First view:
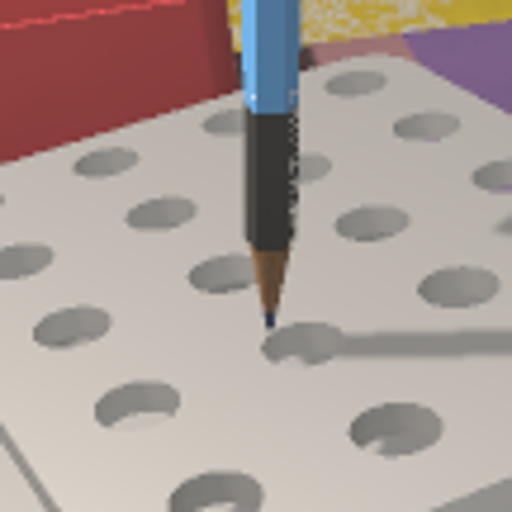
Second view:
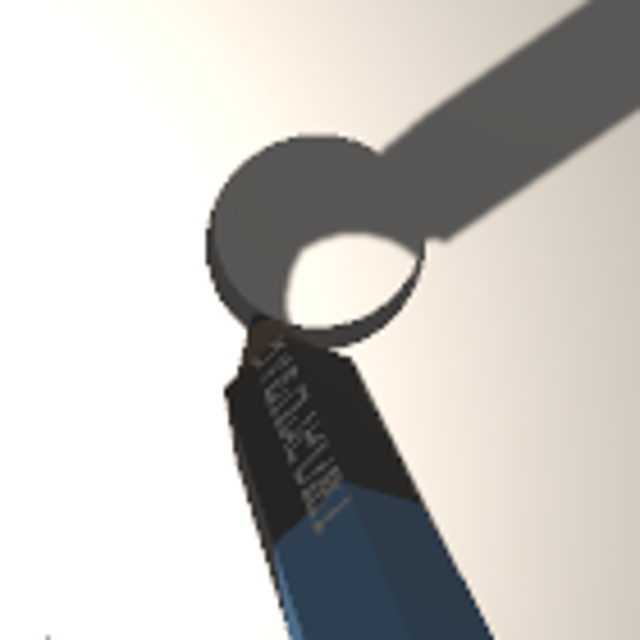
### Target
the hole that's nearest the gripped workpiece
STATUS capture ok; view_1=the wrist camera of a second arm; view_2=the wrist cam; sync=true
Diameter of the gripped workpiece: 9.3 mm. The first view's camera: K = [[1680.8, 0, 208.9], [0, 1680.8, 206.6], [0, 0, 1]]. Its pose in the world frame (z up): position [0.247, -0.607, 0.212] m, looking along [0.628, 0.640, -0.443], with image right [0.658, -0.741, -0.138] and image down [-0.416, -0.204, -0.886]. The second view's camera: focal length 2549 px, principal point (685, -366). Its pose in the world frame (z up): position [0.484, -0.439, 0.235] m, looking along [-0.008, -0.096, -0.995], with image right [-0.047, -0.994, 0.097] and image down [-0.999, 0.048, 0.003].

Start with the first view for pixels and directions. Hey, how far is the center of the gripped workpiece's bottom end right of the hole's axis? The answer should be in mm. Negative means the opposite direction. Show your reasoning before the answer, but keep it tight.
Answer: Leading end at (270, 331), hole at (303, 344)
Gap along the axis ≈ 3.8 mm
Pushed straight in, it lands at (272, 349)
Its miss has a component of 31.7 px left
Scale that way ≈ 5.49 px/mm
Offset = 31.7 / 5.49 = 5.8 mm
Answer: -5.8
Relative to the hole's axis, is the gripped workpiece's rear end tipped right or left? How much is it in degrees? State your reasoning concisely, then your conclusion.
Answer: Leading end at (270, 331)
50 mm back along its center line: (271, 91)
If it were straight, that would be at (233, 77)
The difference has a component of 35.2 px right
At about 6.01 px/mm, that's 35.2 / 6.01 = 5.9 mm
Its rear end leans asin(5.9 / 50) = 7° that way, so its leading end points left
Answer: Right, 7°
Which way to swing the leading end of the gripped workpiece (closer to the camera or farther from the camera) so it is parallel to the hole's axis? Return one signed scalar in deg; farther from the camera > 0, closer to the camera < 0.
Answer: -7
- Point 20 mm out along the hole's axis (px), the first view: (291, 248)
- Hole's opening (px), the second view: (315, 243)
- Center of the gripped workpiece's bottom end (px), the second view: (258, 319)
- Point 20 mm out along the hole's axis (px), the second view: (300, 319)
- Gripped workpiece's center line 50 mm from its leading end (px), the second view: (363, 582)
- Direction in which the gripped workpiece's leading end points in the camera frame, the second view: [-0.27, -0.01, 0.96]
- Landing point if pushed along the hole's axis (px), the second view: (261, 305)
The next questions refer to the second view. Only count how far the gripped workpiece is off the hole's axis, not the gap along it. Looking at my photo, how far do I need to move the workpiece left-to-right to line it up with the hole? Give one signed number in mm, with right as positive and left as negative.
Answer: +3.8 mm
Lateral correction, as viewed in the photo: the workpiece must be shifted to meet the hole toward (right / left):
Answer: Right
